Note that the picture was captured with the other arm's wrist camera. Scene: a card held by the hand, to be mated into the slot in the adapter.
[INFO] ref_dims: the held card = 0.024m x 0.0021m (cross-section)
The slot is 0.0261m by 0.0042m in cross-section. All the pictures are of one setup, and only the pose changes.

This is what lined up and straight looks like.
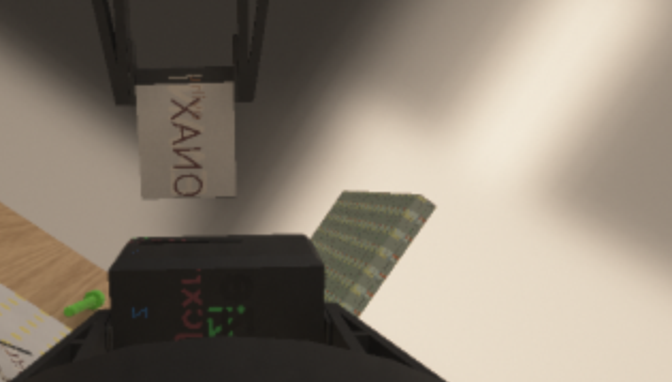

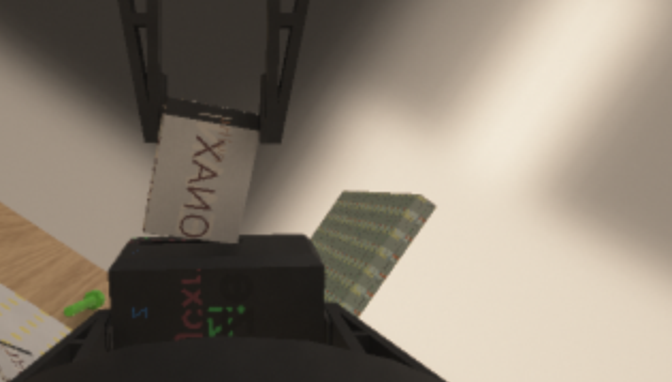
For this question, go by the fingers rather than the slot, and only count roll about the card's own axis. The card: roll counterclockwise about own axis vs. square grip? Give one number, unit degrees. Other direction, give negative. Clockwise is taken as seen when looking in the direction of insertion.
21
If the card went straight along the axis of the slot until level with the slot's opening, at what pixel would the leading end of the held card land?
x=190, y=249
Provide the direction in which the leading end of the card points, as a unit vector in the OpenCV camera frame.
[-0.19, 0.95, 0.25]
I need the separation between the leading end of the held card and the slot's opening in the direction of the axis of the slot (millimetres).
2.9 mm

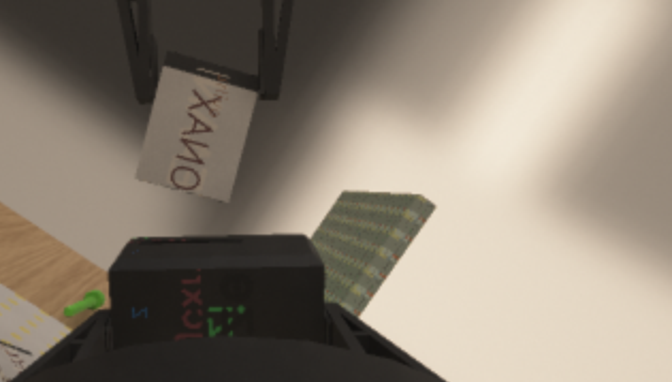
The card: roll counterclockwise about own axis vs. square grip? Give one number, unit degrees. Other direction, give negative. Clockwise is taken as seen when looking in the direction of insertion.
7
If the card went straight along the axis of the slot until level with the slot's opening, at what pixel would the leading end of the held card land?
x=183, y=244
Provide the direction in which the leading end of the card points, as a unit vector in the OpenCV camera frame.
[-0.25, 0.96, 0.08]
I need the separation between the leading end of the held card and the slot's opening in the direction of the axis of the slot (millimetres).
13.6 mm

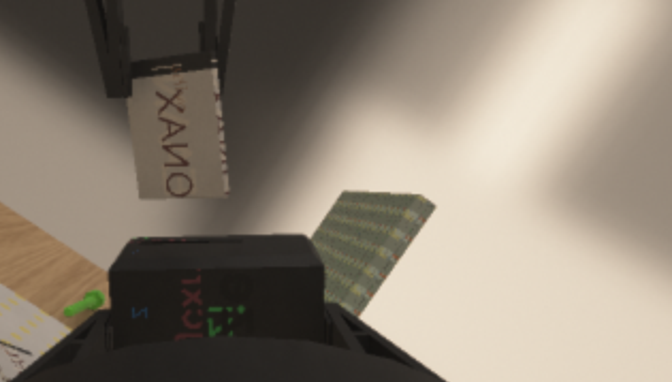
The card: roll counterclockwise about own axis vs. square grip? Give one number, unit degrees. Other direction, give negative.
-29
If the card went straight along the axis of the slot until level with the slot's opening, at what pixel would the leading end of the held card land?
x=185, y=253
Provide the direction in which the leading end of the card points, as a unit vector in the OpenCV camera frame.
[0.10, 0.97, 0.24]
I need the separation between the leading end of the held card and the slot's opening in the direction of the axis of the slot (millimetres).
13.4 mm
